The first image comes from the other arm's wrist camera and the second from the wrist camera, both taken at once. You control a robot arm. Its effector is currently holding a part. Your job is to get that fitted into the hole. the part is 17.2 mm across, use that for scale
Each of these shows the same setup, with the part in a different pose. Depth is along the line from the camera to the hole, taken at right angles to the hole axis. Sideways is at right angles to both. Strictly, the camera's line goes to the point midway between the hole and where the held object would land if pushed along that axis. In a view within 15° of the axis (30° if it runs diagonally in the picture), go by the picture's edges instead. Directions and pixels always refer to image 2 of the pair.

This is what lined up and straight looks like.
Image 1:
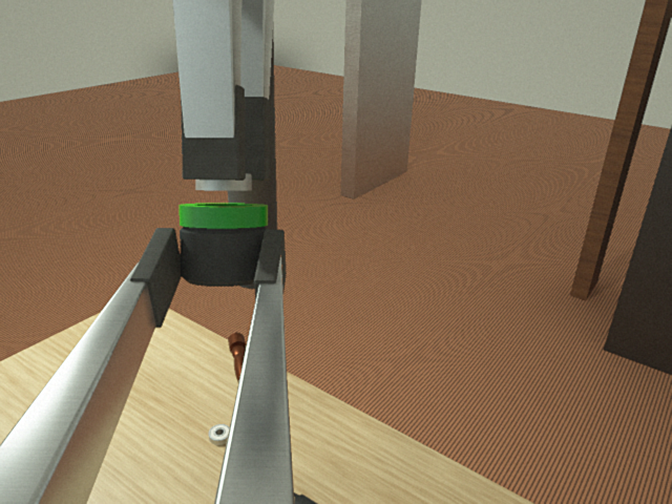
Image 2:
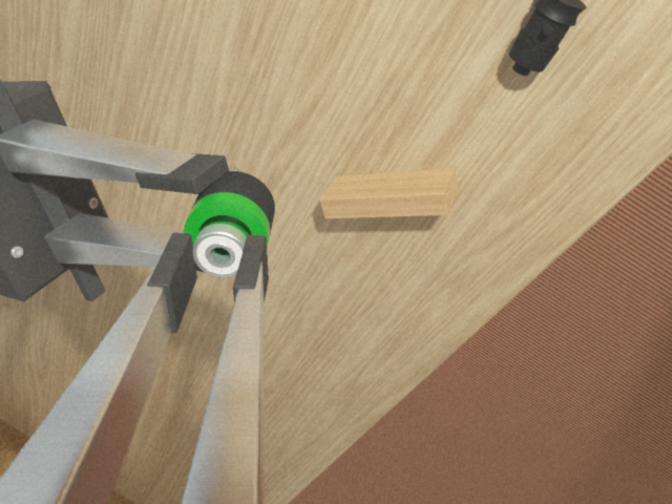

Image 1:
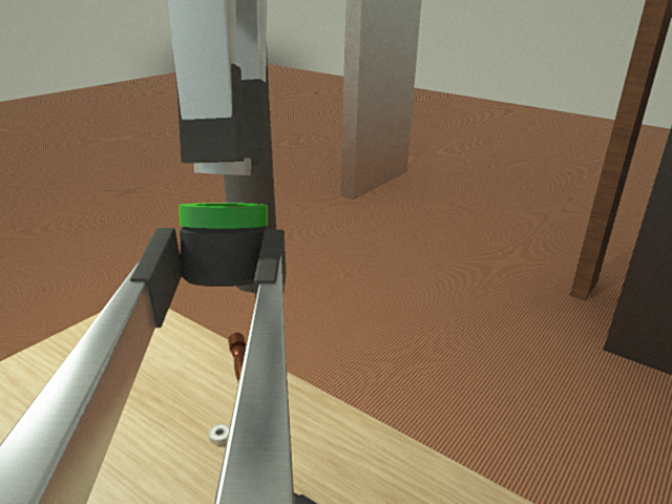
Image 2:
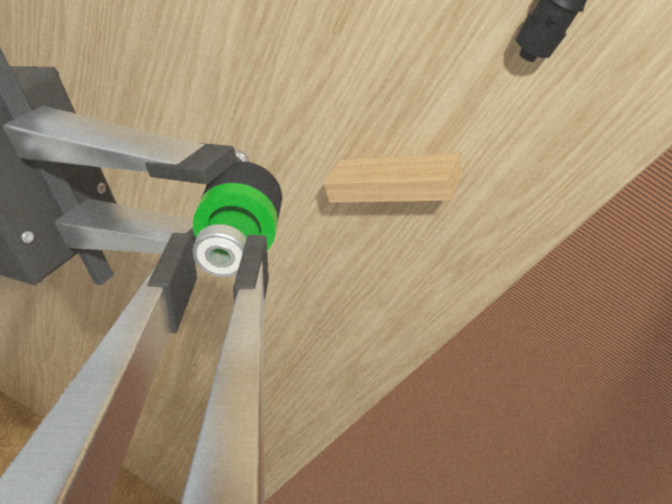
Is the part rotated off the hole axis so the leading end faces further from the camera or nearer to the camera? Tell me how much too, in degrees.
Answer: 2° nearer
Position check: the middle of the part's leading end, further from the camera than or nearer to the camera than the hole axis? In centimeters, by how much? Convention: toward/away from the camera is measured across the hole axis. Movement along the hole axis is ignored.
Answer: 0.1 cm further
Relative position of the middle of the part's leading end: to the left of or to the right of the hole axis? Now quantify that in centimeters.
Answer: 0.2 cm left
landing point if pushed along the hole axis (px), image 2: (228, 229)
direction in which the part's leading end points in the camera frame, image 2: [0.03, -0.62, 0.79]
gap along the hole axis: 1.0 cm

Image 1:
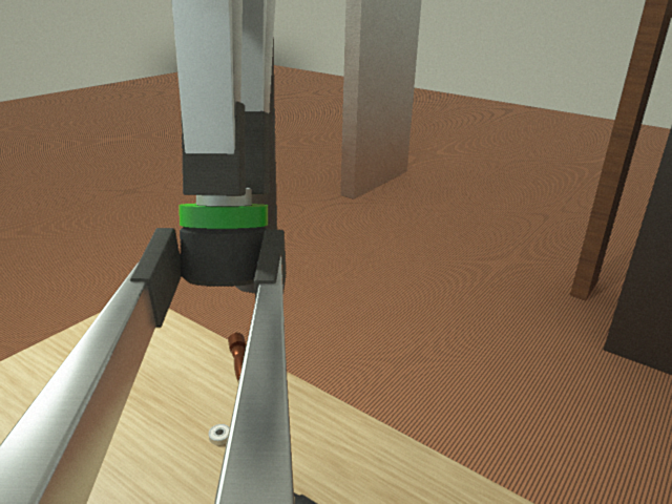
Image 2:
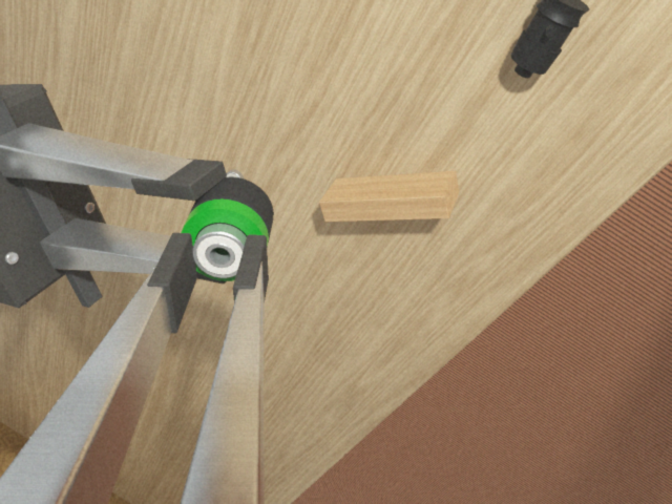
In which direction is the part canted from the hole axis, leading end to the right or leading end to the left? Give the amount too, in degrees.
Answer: 0°
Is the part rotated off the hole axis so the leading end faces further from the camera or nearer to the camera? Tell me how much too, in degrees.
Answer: 0°
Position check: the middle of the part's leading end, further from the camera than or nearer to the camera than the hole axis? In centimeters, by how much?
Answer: 0.0 cm
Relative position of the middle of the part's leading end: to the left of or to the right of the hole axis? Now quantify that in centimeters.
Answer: 0.0 cm
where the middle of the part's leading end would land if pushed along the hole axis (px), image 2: (223, 246)
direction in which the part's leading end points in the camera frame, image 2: [0.01, -0.55, 0.83]
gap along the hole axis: 0.0 cm
